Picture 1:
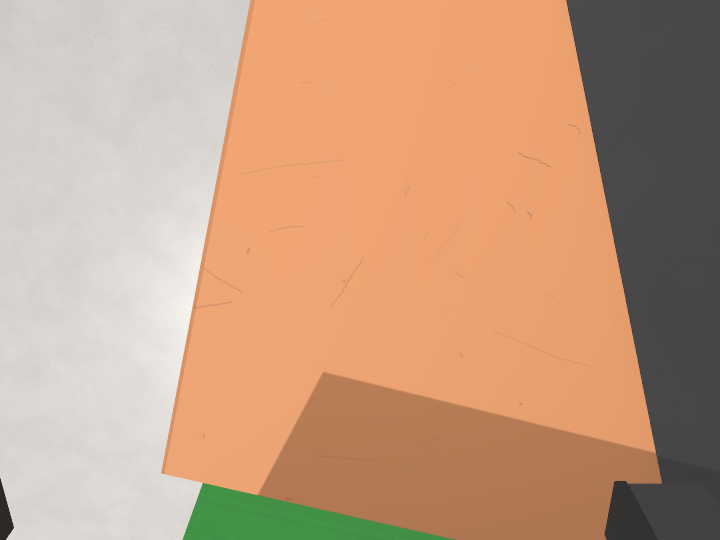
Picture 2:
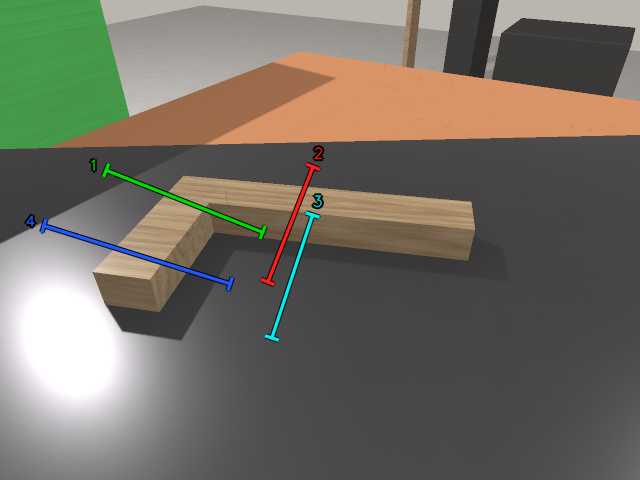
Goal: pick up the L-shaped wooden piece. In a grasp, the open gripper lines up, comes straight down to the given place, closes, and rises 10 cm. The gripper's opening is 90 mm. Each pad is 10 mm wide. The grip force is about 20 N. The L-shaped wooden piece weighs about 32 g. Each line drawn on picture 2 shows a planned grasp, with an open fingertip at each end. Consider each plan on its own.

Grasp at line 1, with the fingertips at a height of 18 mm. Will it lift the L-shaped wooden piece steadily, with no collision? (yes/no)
no

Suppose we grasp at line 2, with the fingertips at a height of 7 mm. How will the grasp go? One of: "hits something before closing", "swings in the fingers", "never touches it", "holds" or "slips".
holds

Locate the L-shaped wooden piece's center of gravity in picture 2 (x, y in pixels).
[275, 224]
